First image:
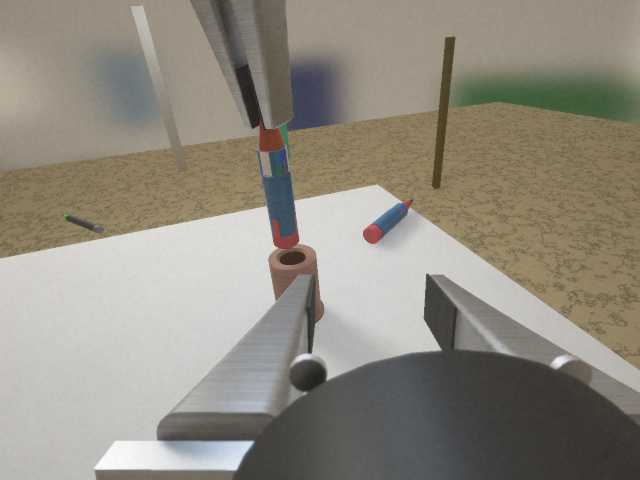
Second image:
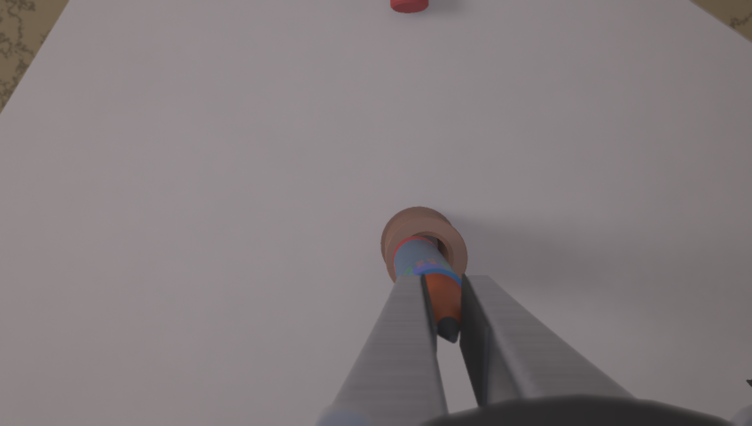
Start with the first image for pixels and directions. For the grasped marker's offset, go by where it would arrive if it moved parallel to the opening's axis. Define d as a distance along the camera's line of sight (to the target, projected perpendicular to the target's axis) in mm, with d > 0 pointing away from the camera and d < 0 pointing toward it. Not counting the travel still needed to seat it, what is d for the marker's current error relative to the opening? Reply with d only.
4

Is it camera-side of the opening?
No.

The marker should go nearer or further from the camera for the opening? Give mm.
Nearer, 4 mm.

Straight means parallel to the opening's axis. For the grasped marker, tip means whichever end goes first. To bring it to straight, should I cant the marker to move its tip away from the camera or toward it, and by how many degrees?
Tip toward the camera, 2°

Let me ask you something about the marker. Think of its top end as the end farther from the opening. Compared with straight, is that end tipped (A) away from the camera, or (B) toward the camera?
B

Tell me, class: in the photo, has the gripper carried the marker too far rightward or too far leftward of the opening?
It has carried it too far leftward.

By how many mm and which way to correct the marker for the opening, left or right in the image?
2 mm right
